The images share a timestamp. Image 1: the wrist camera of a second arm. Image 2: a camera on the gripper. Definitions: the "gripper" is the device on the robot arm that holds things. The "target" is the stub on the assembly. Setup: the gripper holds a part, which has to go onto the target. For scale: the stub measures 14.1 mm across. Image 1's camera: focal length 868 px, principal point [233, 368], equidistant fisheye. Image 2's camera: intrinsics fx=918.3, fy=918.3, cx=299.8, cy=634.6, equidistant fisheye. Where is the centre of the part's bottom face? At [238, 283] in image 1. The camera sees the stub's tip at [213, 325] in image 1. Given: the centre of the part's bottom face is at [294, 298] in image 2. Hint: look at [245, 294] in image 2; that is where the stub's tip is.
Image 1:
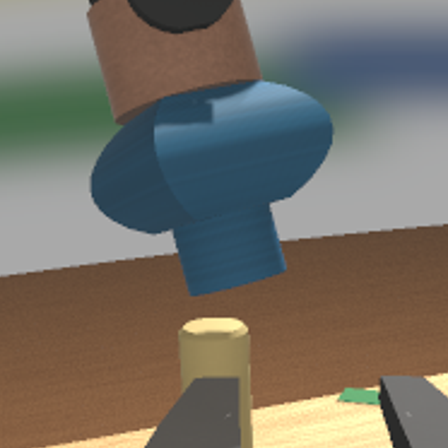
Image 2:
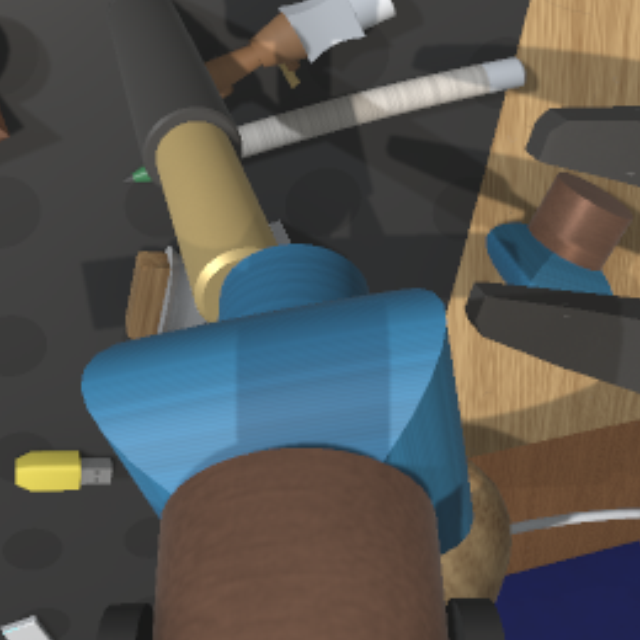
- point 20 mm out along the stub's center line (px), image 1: [207, 226]
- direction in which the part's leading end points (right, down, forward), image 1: [0.26, 0.95, 0.15]
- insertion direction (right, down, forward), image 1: [0.04, 0.94, 0.32]
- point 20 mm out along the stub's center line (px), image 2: [275, 378]
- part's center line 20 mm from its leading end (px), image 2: [296, 415]
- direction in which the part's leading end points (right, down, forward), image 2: [-0.01, -0.90, 0.44]
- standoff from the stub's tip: 9 mm
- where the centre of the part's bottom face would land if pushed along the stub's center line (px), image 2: [279, 263]
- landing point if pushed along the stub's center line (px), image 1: [240, 329]
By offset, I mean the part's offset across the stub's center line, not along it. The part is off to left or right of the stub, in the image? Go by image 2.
Right
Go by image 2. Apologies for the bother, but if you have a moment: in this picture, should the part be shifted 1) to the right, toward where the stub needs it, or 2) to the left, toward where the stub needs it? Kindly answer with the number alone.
2
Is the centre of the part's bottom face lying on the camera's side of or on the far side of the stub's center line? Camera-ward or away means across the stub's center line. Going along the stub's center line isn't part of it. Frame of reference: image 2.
camera's side
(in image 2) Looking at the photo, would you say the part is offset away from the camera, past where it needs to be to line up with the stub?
No
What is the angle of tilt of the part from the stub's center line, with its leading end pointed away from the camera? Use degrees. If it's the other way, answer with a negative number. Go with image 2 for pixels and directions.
-6
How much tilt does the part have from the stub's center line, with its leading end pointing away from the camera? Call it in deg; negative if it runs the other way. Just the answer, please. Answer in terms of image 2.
-6
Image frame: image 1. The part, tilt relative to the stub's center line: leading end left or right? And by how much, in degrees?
12 deg right
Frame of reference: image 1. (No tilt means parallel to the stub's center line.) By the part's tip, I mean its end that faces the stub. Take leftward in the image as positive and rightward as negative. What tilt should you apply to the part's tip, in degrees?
12°
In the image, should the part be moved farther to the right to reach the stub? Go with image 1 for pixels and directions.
No
